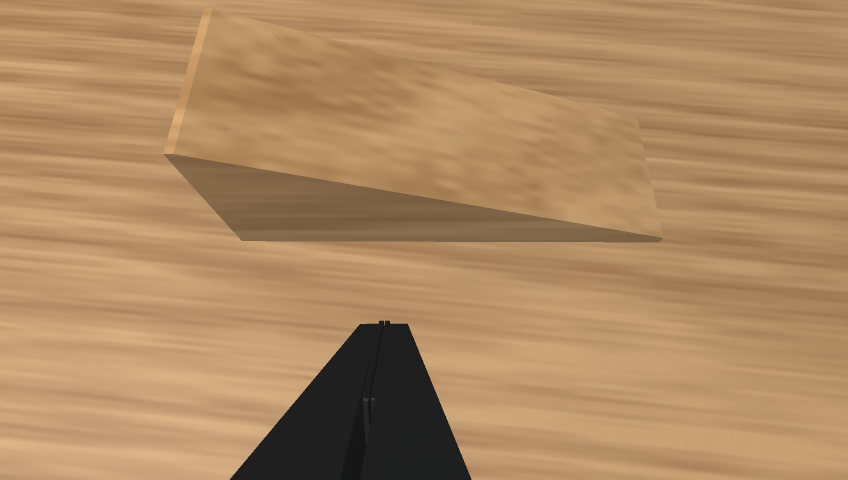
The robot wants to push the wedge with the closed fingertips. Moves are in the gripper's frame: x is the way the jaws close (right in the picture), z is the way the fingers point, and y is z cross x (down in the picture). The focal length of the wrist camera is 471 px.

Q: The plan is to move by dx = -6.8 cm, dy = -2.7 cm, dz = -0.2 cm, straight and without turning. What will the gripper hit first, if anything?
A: Nothing
